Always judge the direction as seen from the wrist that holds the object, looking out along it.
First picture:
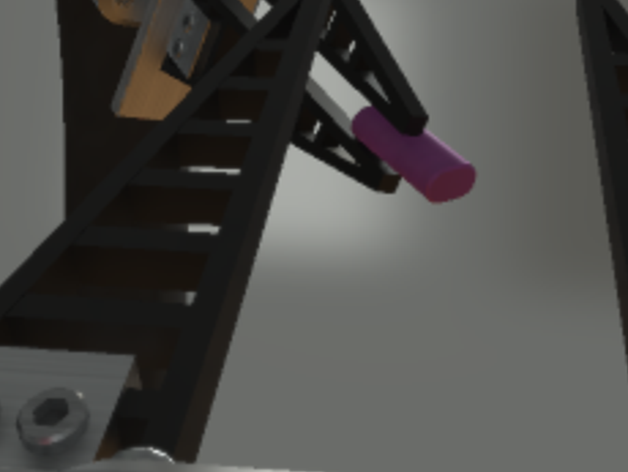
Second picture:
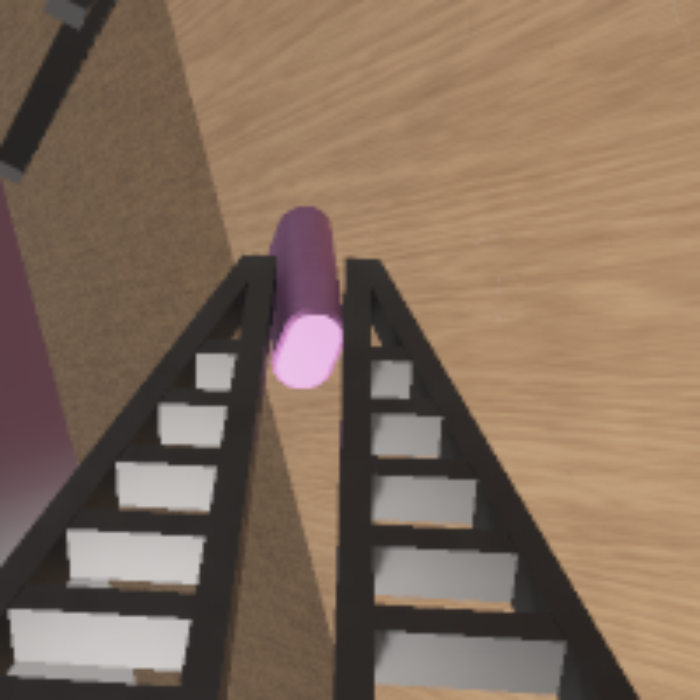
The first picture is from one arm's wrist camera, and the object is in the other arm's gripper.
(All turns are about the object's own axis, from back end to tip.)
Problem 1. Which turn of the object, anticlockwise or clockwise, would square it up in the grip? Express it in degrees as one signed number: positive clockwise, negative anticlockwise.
-18

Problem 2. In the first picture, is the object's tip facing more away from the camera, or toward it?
Toward
